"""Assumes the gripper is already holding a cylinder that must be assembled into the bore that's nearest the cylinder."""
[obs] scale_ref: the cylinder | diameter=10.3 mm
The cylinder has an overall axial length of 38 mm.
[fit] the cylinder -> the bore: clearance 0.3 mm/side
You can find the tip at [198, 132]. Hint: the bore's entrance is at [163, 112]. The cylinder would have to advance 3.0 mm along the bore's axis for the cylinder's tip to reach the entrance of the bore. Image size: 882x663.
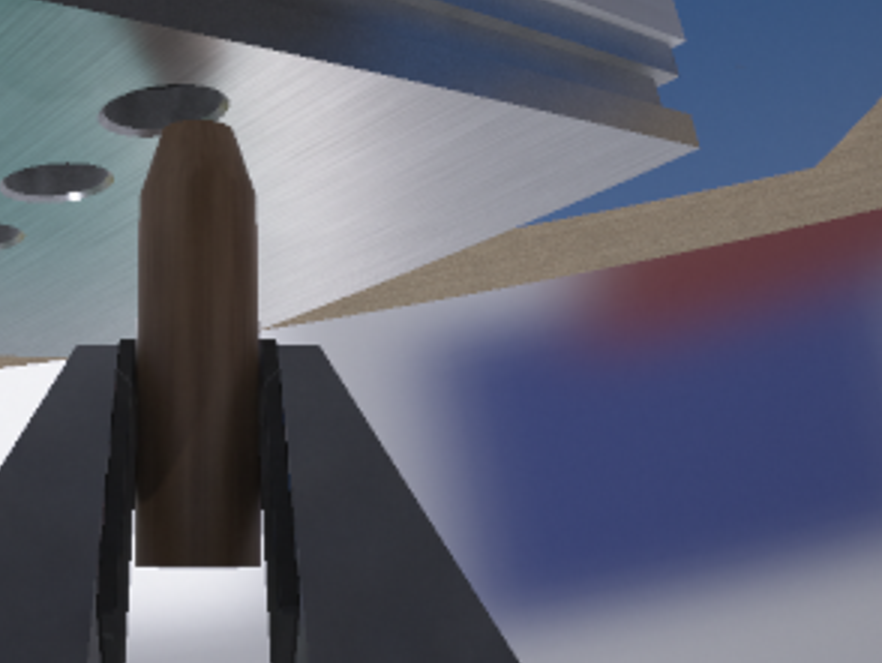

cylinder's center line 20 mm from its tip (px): [198, 355]
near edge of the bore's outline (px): [160, 88]
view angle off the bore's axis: 67 degrees
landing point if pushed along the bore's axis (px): [193, 102]
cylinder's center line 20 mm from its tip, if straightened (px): [227, 352]
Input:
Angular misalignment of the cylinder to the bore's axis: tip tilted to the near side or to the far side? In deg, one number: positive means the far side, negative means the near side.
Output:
0
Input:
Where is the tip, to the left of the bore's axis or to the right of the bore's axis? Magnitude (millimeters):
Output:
right, 2.8 mm
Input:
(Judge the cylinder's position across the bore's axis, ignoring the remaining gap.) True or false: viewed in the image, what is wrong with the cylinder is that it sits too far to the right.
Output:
True
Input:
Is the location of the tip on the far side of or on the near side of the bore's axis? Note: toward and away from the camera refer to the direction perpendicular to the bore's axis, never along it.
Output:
near side
